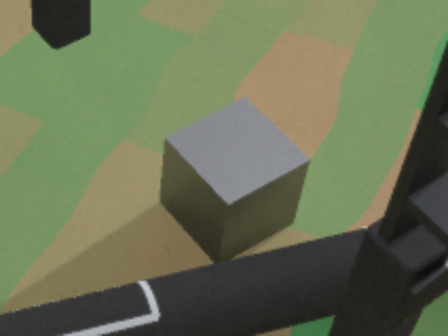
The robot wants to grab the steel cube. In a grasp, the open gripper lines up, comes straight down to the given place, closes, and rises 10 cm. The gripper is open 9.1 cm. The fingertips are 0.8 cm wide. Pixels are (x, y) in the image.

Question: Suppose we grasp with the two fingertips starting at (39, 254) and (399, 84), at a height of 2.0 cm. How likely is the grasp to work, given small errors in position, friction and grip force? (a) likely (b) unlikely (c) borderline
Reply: c
